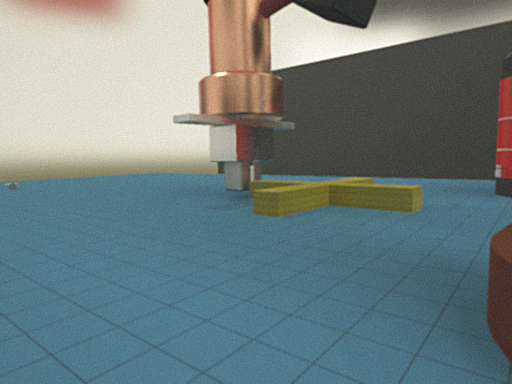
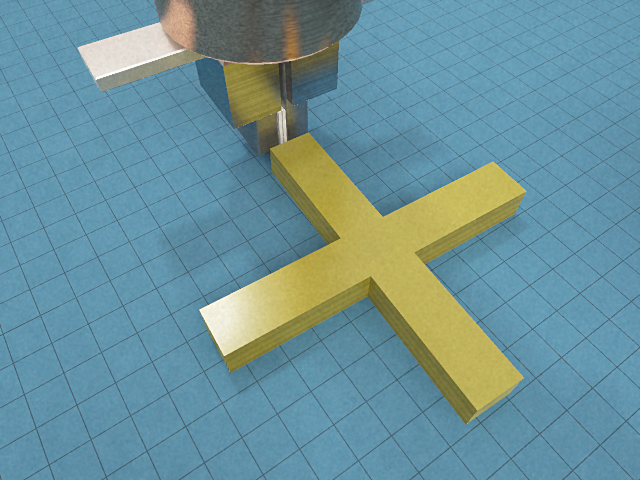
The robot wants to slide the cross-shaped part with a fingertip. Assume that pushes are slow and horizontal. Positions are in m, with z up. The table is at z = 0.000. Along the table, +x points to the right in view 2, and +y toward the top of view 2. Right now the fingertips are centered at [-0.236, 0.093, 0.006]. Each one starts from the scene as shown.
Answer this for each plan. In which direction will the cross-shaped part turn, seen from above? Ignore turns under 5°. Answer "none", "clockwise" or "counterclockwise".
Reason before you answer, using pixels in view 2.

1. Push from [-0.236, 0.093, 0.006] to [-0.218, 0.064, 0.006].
Center of mass: [375, 256]
Path: [272, 133] to [310, 178]
The line of the push goes through the center of mass.
That leaves almost no lever to turn it.
Answer: none

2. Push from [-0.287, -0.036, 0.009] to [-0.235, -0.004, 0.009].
Center of mass: [375, 256]
Path: [91, 402] to [259, 313]
Looking along the push, its line passes 0.001 m left of the center of mass.
That leaves almost no lever to turn it.
Answer: none

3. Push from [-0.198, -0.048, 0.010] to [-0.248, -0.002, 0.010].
Center of mass: [375, 256]
Path: [369, 443] to [222, 307]
Looking along the push, its line passes 0.056 m left of the center of mass.
Pushing on the left turns it clockwise.
Answer: clockwise

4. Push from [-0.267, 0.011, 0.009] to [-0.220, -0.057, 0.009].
Center of mass: [375, 256]
Path: [176, 277] to [298, 473]
Looking along the push, its line passes 0.068 m right of the center of mass.
Pushing on the right turns it counterclockwise.
Answer: counterclockwise

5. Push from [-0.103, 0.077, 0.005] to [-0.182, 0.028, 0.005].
Center of mass: [375, 256]
Path: [560, 160] to [397, 247]
The line of the push goes through the center of mass.
That leaves almost no lever to turn it.
Answer: none

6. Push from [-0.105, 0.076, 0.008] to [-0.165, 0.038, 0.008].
Center of mass: [375, 256]
Path: [559, 158] to [438, 222]
The line of the push goes through the center of mass.
That leaves almost no lever to turn it.
Answer: none

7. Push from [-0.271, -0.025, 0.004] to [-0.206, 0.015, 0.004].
Center of mass: [375, 256]
Path: [150, 375] to [338, 275]
Looking along the push, its line passes 0.002 m left of the center of mass.
That leaves almost no lever to turn it.
Answer: none

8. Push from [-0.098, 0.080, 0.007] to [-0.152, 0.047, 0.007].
Center of mass: [375, 256]
Path: [572, 153] to [467, 209]
The line of the push goes through the center of mass.
That leaves almost no lever to turn it.
Answer: none
